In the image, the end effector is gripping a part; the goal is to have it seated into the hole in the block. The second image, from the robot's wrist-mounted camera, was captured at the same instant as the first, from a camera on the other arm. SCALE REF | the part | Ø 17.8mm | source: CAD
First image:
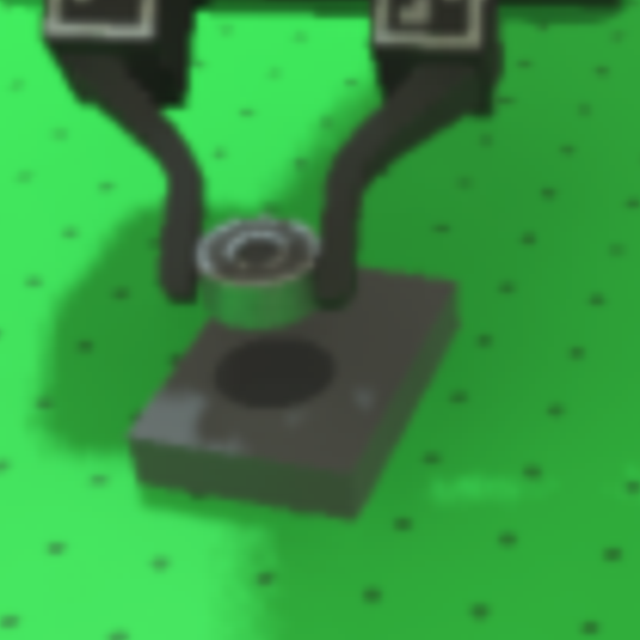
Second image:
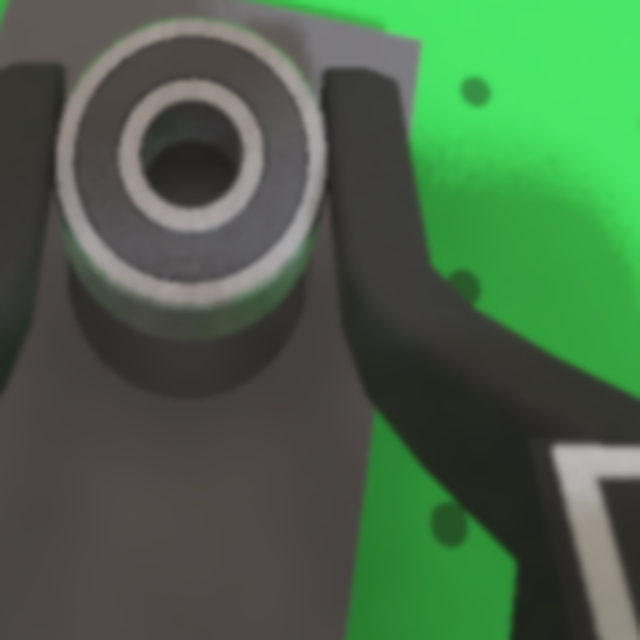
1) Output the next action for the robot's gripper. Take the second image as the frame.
It's lined up and straight, so push it straight in.
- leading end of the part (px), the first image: (263, 293)
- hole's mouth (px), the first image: (274, 372)
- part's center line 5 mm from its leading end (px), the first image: (260, 264)
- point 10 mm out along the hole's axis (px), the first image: (267, 318)
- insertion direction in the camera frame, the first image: [-0.02, 0.73, 0.69]
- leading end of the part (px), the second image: (190, 191)
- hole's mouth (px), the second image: (188, 256)
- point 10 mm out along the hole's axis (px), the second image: (189, 214)
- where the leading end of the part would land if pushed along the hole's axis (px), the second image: (188, 254)
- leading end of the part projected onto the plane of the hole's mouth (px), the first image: (274, 372)
